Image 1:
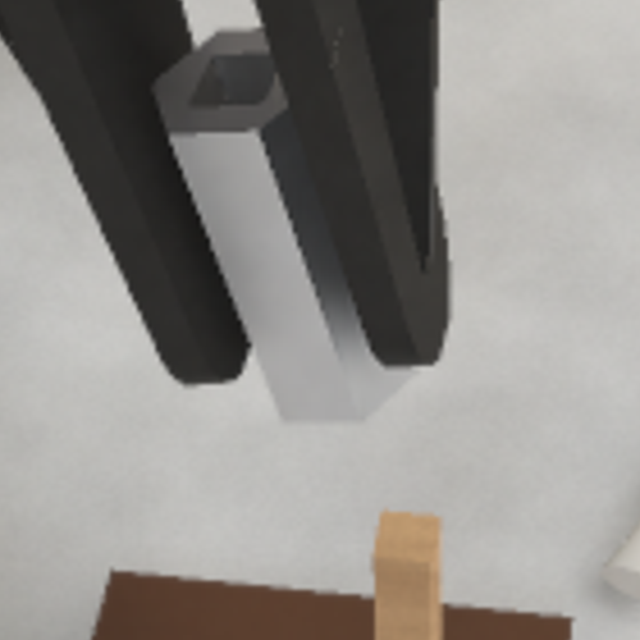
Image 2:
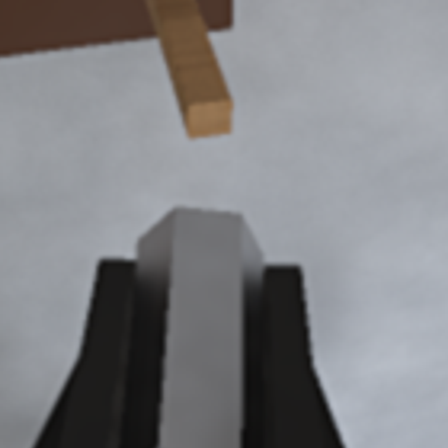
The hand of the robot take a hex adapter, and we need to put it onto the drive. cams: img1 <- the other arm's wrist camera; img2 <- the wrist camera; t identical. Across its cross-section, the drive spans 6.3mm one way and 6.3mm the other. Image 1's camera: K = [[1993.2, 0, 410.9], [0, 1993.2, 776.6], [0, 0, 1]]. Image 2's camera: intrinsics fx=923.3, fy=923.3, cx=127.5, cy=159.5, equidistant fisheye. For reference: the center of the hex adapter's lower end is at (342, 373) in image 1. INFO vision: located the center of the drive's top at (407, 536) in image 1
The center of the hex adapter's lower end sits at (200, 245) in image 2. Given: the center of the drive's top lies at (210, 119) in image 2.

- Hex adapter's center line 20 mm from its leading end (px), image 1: (280, 200)
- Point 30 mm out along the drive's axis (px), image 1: (405, 314)
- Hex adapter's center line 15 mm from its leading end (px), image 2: (196, 346)
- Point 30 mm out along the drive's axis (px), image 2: (265, 288)
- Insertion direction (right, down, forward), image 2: [-0.15, -0.69, 0.71]
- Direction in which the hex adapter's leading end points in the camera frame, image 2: [0.08, -0.69, 0.72]
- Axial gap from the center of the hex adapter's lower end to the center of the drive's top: 22.0 mm
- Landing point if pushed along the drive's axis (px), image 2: (167, 125)
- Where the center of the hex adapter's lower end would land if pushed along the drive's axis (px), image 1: (349, 530)

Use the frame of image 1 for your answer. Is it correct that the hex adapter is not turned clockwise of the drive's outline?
No

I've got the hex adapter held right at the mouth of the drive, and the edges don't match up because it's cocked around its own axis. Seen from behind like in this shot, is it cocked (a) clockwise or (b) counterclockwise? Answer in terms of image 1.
a

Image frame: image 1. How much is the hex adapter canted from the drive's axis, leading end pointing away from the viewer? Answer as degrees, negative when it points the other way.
-3.0

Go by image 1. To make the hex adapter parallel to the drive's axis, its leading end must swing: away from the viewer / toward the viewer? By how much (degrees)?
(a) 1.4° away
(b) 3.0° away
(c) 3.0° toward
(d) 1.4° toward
b

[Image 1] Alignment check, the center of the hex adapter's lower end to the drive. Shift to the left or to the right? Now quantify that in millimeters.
Right, 6.0 mm
